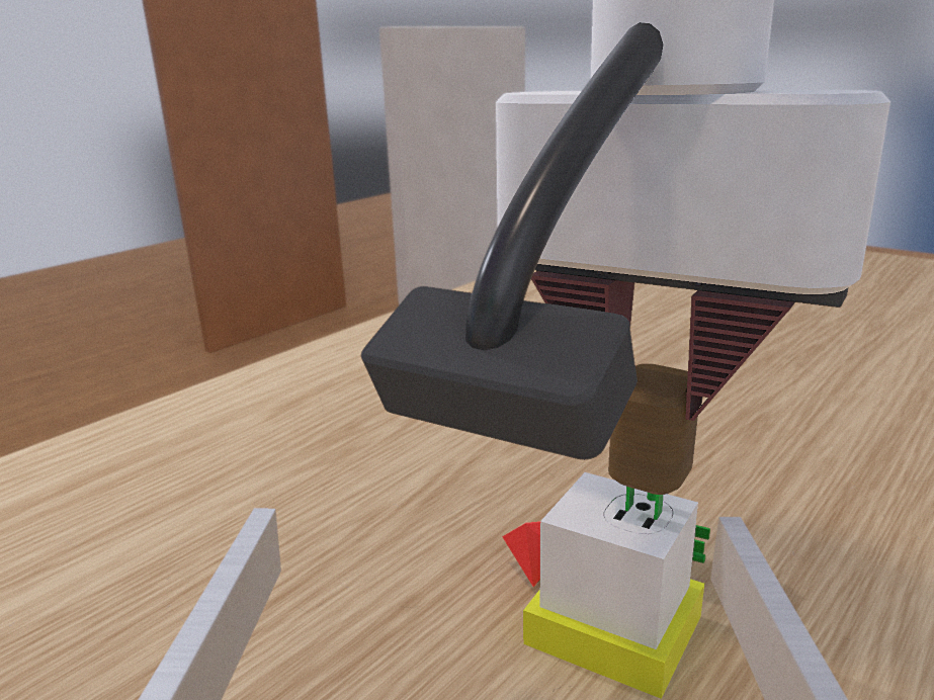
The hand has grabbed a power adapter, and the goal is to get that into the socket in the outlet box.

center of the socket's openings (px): x=638, y=513
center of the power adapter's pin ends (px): x=647, y=505
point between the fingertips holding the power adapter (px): x=653, y=403
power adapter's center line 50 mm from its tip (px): x=655, y=403
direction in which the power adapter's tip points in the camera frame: [0.03, 0.90, 0.44]
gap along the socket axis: 2.5 mm
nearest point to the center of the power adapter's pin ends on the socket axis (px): x=638, y=508
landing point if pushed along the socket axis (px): x=647, y=510

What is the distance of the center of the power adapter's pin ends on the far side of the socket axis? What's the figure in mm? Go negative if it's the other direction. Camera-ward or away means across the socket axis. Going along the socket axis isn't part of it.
2.4

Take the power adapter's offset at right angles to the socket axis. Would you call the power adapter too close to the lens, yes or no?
No

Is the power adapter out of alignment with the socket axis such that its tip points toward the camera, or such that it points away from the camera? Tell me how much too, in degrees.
away, 2°
